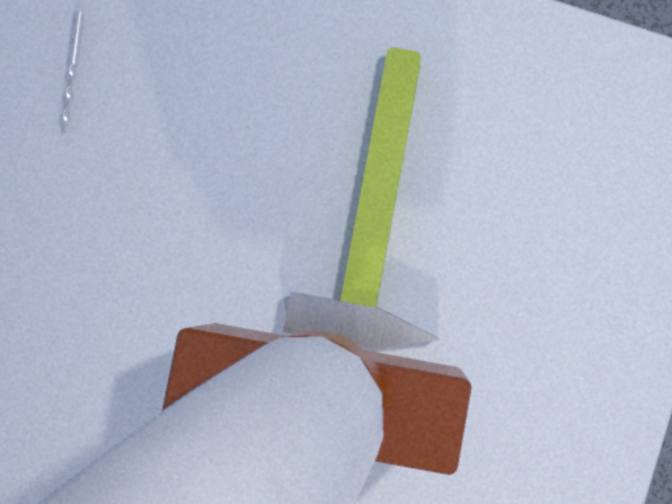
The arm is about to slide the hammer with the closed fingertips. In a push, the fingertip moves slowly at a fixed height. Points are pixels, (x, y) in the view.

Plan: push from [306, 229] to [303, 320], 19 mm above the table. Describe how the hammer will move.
It slides, and turns counterclockwise by about 30° (seen from above).
